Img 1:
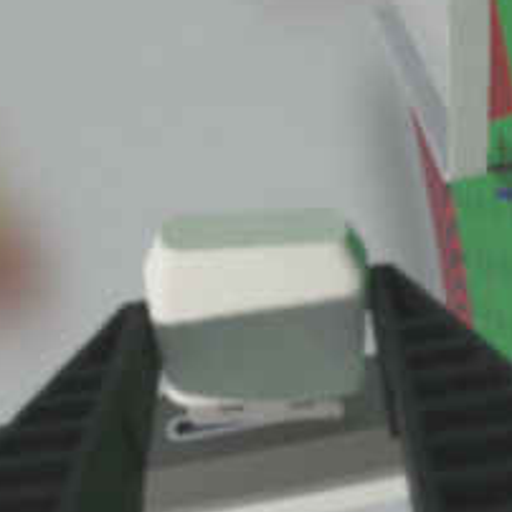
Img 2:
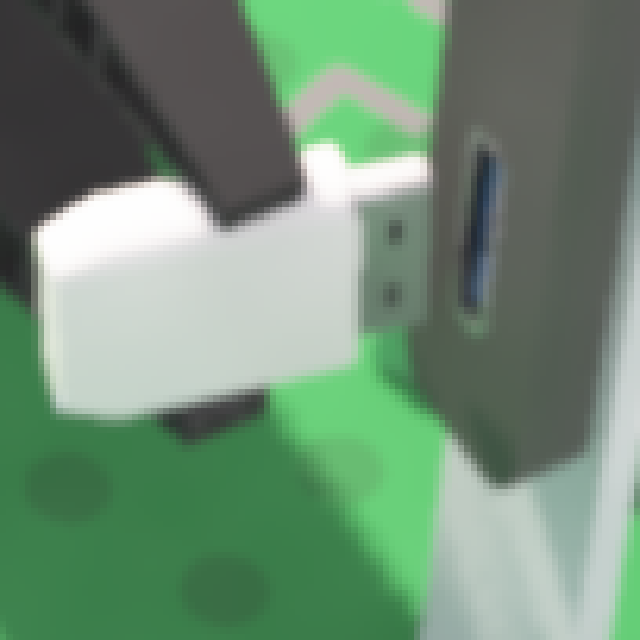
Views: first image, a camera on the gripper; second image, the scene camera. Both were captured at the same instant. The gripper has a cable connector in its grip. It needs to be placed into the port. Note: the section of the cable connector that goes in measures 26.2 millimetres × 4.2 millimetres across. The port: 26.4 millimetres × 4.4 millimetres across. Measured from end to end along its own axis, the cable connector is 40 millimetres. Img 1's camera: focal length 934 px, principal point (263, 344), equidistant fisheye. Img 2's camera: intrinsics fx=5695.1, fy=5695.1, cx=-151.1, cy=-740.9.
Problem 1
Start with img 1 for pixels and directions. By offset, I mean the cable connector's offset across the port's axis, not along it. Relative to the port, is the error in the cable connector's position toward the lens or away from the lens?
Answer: Toward the lens
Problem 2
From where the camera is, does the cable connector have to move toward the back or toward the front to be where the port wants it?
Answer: back
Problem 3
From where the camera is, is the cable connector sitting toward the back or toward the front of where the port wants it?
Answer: front
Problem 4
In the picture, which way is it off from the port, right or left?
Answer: right
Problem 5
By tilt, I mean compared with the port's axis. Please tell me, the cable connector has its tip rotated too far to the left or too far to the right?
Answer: Too far to the left.
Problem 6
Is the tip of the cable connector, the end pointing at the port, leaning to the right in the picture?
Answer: No
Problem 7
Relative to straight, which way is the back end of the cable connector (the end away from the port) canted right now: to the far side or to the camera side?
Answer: Camera side
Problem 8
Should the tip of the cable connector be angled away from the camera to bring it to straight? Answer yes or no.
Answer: no
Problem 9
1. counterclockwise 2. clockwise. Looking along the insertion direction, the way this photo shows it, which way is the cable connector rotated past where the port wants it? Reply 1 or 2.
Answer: 2
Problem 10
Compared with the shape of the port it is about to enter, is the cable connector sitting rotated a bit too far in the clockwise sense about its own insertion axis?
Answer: Yes
